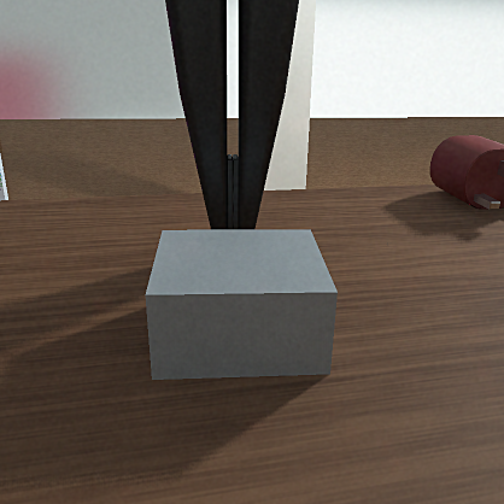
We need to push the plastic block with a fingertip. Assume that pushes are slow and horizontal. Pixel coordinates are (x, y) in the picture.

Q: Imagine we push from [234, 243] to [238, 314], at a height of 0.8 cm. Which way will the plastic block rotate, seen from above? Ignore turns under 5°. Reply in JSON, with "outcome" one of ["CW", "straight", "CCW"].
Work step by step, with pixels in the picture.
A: In the picture, it goes mostly down.
The center of mass is at [239, 296]. Projected to the push's height, it's at [239, 313].
The push's line passes through the center of mass.
Pushing down, through the center of mass, slides it with almost no turn.
Answer: {"outcome": "straight"}
